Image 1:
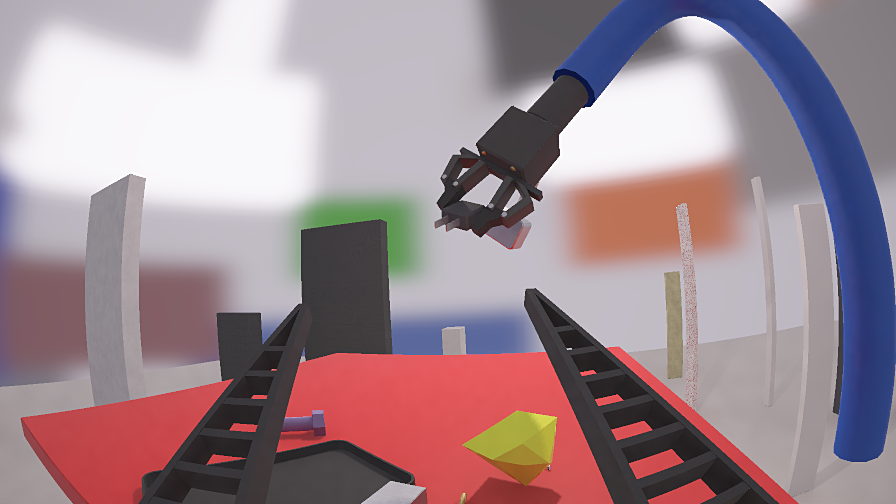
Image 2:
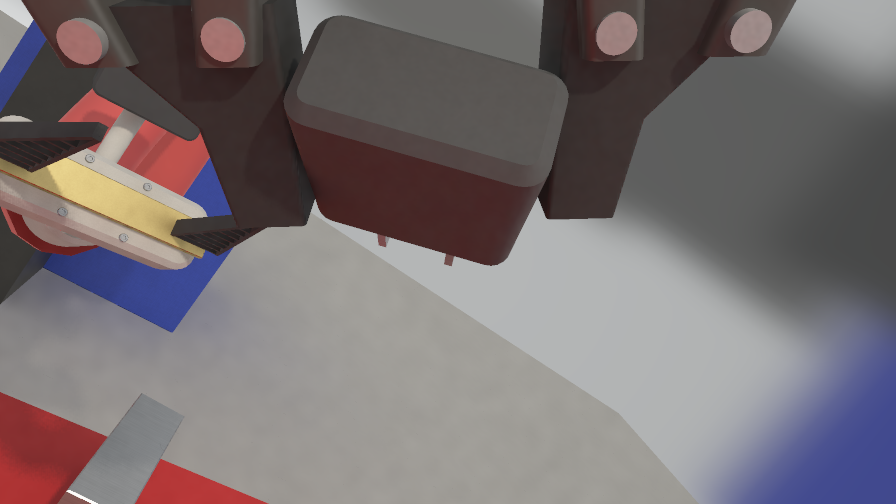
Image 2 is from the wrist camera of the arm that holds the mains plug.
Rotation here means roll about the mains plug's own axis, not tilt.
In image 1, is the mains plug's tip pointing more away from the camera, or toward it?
Toward
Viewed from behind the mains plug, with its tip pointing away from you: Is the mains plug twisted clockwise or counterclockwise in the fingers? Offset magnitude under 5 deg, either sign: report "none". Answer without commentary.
Clockwise
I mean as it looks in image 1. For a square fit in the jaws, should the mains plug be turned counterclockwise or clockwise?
Clockwise
